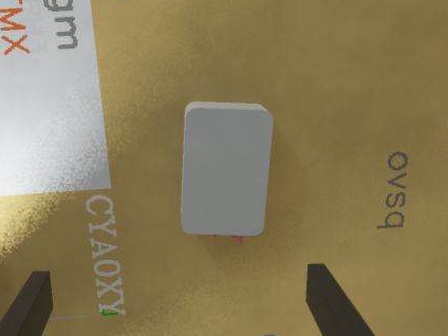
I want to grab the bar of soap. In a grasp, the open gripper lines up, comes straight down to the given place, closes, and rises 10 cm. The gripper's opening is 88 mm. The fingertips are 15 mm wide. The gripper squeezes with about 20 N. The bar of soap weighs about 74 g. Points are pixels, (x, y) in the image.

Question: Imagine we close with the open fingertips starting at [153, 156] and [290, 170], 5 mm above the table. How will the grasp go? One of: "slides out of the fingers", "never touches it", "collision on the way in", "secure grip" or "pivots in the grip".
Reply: secure grip
